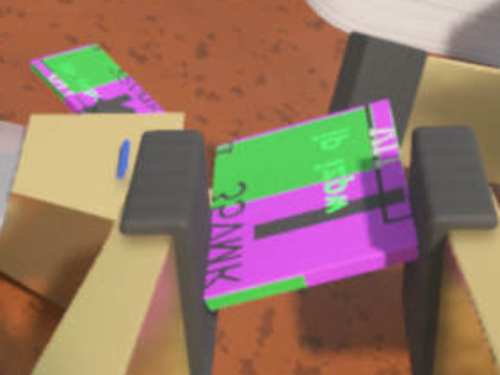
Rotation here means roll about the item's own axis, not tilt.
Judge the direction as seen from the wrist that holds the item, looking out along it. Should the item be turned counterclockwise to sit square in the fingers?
no
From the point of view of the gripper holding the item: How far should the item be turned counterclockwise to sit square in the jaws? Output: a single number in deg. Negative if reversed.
-15.8
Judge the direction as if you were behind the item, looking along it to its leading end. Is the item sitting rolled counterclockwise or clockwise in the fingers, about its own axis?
counterclockwise
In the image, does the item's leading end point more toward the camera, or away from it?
away
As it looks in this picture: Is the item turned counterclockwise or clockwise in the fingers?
counterclockwise
